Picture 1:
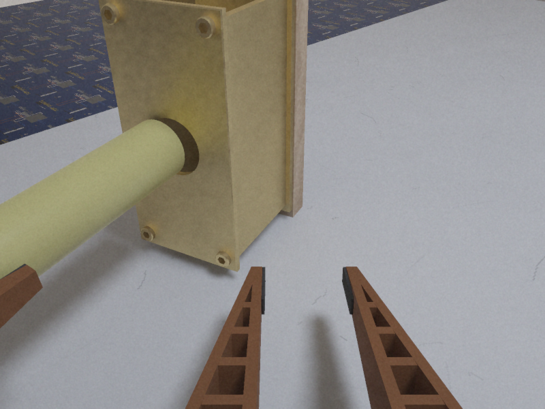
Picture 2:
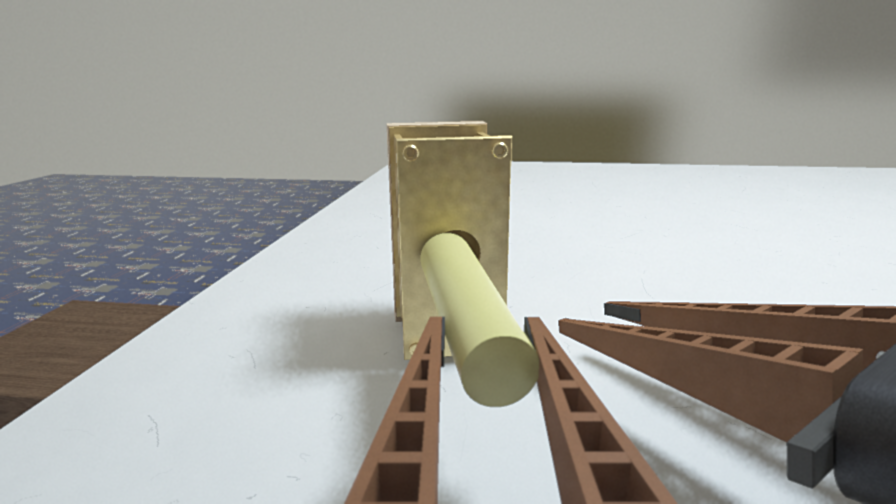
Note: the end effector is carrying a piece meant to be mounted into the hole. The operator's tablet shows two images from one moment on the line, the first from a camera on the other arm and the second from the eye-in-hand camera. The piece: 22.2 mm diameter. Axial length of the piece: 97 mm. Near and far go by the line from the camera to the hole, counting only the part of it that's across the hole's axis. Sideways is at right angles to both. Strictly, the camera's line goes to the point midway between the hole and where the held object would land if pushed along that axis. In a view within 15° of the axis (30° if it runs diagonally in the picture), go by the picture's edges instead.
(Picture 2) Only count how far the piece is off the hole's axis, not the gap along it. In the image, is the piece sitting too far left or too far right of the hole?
Left

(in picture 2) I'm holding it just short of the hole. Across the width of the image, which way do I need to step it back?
To the right.

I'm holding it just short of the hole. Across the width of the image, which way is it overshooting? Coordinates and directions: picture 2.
To the left.
